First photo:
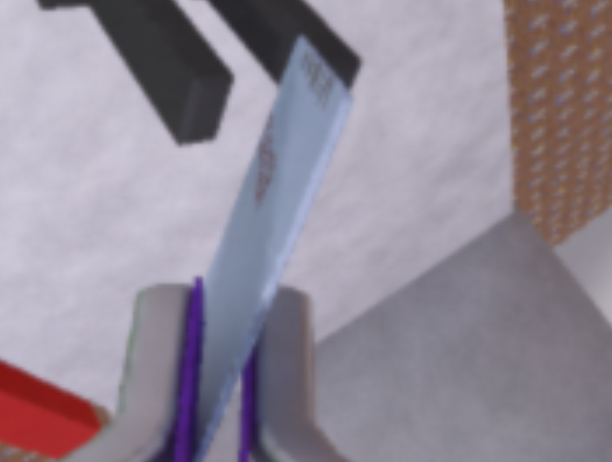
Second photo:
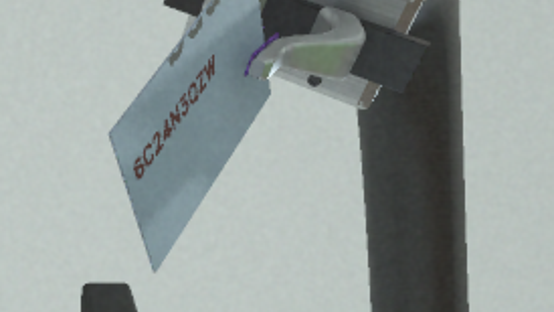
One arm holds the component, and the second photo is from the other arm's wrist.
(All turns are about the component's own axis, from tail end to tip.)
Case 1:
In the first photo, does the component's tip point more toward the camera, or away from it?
Away
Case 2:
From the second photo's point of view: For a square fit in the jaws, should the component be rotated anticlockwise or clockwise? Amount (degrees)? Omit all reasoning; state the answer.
20° clockwise
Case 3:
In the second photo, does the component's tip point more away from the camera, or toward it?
Toward
